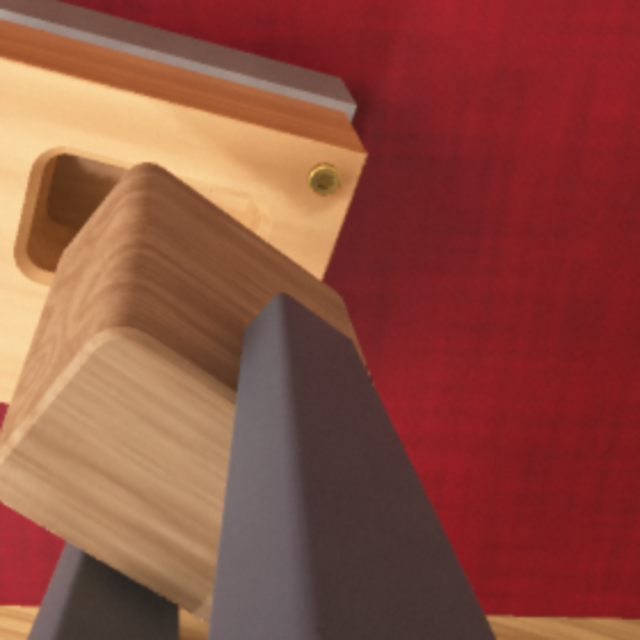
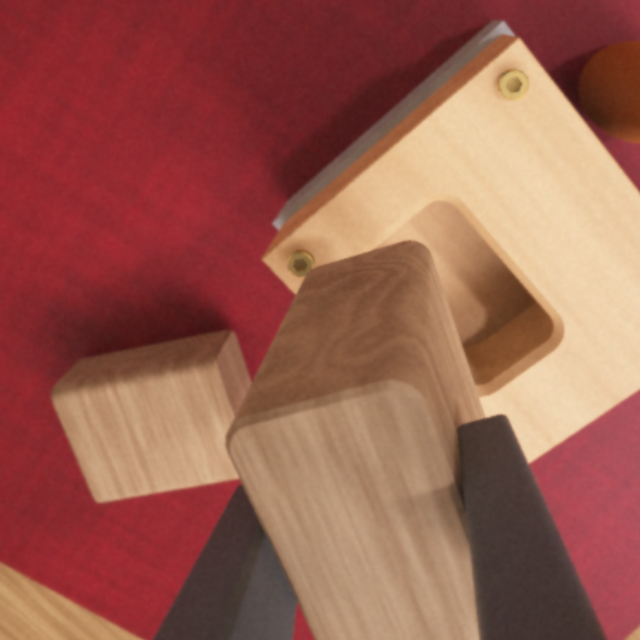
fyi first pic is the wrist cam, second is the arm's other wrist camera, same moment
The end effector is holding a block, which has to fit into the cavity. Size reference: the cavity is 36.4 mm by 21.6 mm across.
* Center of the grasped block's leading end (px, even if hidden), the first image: (203, 285)
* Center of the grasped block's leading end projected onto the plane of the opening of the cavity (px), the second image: (400, 293)
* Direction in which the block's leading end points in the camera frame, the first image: [-0.02, -0.33, 0.94]
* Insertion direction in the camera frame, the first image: [0.00, -0.36, 0.93]
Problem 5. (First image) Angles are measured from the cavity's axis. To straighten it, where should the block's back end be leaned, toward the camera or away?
It should be leaned away from the camera.
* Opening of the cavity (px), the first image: (141, 239)
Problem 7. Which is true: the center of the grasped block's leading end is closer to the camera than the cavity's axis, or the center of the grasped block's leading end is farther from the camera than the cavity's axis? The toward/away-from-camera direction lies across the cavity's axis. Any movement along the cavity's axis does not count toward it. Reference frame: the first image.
Closer
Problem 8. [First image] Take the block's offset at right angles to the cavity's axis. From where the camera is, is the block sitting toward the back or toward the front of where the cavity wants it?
front
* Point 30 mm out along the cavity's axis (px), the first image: (124, 334)
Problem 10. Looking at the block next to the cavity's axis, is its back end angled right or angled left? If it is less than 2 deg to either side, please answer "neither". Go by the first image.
neither
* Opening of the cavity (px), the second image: (460, 300)
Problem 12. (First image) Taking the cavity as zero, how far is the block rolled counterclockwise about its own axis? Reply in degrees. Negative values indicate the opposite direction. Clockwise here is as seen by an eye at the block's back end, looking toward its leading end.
-22
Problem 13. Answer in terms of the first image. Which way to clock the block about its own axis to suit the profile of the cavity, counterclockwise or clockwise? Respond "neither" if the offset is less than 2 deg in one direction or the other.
Counterclockwise
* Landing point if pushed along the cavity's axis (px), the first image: (204, 209)
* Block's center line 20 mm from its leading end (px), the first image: (206, 364)
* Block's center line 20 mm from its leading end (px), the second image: (388, 422)
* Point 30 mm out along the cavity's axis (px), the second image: (472, 372)
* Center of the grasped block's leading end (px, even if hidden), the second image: (397, 353)
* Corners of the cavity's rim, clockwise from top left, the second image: (355, 266), (443, 194), (563, 333), (476, 396)
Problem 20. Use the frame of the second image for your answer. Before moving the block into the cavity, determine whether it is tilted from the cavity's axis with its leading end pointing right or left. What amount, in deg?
2 deg right
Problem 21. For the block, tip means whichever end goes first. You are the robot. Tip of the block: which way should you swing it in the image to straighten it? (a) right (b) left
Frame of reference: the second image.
b
